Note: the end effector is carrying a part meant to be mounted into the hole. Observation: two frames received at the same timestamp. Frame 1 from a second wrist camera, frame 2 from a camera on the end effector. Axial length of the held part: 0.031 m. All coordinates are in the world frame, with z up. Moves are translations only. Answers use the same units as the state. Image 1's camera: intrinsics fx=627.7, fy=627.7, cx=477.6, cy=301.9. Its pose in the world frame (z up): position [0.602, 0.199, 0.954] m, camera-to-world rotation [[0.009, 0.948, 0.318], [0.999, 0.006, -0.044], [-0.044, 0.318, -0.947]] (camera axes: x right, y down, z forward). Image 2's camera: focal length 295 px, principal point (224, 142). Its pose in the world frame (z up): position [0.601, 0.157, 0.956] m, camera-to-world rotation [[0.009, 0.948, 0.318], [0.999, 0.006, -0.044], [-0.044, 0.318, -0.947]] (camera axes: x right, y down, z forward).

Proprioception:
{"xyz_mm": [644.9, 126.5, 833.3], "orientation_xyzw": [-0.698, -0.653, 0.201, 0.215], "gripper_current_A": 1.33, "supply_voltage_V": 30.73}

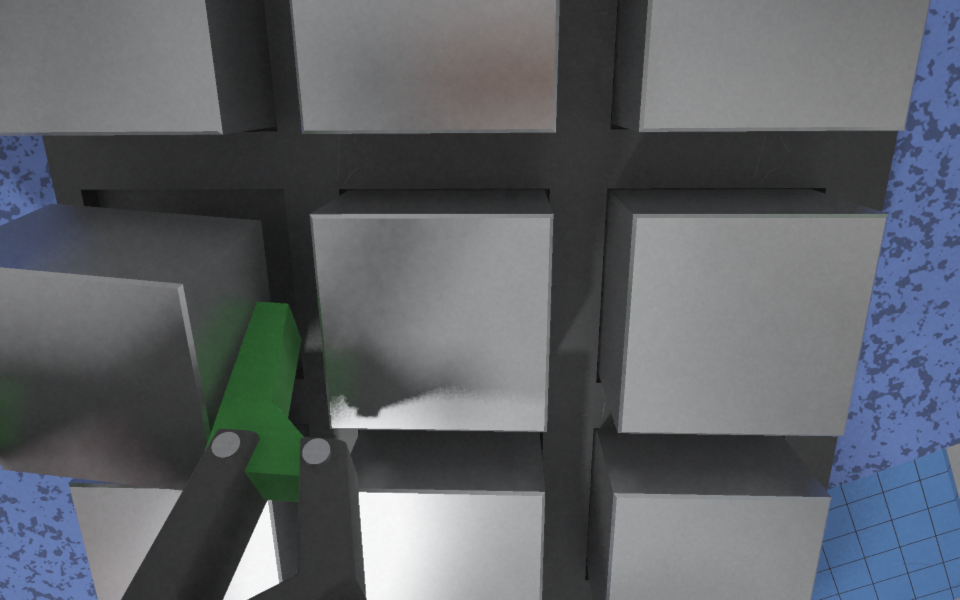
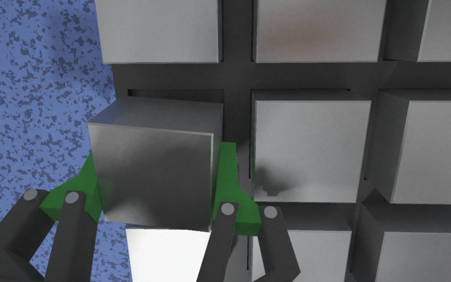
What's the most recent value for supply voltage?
30.73 V
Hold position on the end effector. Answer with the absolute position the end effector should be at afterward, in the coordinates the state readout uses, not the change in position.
[644.9, 126.5, 833.3]
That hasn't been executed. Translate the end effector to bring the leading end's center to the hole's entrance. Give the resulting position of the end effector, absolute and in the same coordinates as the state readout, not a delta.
[643.8, 126.4, 822.8]
